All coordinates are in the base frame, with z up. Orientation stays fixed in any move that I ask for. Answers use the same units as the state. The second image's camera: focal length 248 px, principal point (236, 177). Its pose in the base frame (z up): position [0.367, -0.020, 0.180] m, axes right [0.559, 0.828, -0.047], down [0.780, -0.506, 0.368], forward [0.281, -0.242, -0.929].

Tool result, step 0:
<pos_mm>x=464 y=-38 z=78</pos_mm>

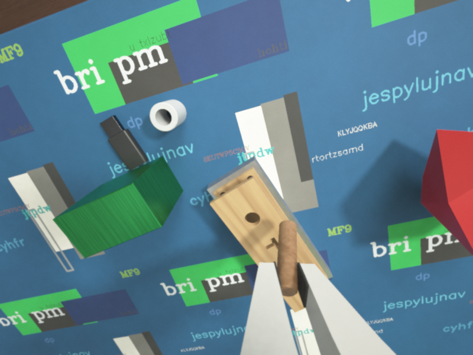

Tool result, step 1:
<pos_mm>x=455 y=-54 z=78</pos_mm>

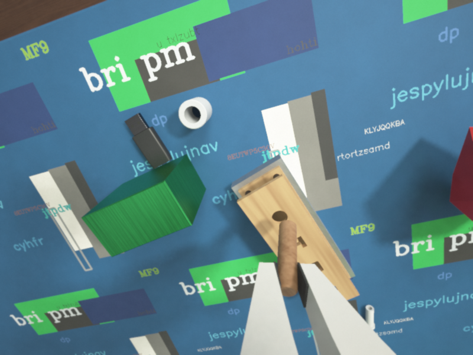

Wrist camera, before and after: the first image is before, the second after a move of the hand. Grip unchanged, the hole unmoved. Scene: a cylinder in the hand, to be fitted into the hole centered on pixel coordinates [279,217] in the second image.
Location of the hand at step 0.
x=464 y=-38 z=78

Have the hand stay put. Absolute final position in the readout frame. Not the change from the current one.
x=455 y=-54 z=78

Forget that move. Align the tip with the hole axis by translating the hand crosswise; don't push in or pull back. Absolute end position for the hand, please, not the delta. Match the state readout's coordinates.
x=458 y=-59 z=78
